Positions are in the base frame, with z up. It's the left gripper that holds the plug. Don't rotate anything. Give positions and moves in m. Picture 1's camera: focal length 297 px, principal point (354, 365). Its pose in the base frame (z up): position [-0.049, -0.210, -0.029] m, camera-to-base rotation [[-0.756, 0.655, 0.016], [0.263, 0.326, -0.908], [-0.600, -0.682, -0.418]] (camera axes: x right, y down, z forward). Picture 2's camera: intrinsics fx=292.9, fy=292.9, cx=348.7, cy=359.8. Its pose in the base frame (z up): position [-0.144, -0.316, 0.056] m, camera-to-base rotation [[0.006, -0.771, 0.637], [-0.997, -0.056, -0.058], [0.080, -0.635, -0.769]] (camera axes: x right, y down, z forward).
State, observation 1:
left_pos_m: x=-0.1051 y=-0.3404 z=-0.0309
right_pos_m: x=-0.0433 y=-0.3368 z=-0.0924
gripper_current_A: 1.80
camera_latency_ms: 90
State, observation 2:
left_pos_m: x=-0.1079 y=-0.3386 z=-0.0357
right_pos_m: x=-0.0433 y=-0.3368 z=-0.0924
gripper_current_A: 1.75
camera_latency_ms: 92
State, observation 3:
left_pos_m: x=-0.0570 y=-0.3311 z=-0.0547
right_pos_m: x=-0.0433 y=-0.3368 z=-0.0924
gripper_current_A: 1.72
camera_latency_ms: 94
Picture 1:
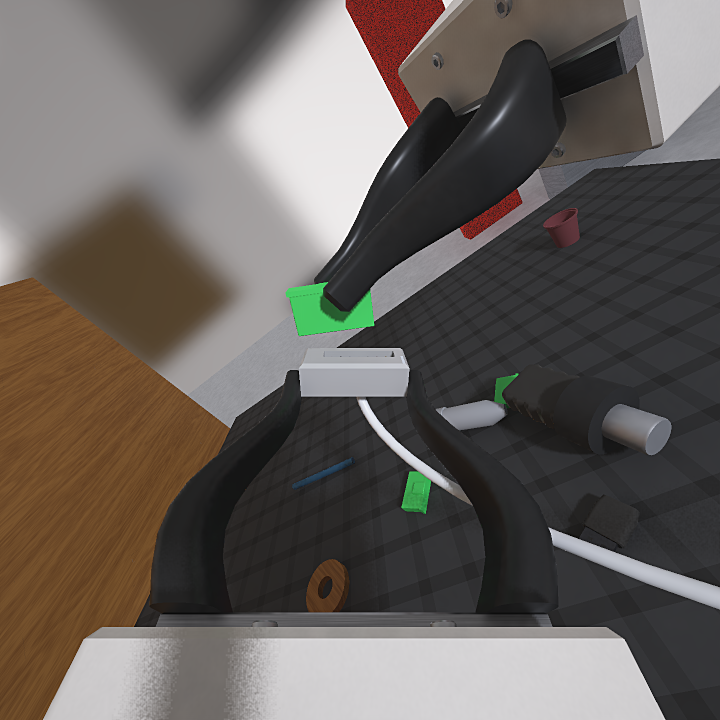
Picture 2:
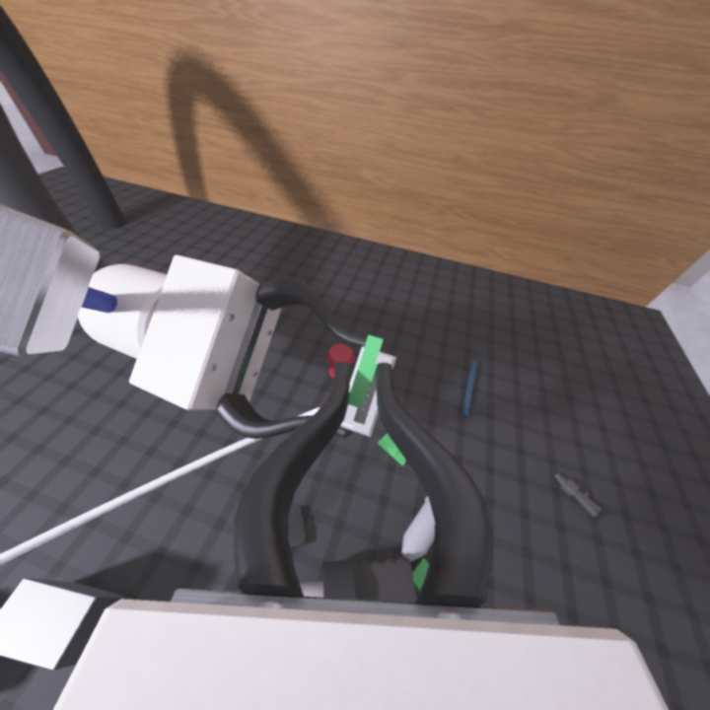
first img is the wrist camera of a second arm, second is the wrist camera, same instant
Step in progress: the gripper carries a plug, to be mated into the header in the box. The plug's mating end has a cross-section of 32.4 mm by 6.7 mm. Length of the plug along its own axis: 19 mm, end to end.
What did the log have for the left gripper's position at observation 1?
x=-0.1051 y=-0.3404 z=-0.0309
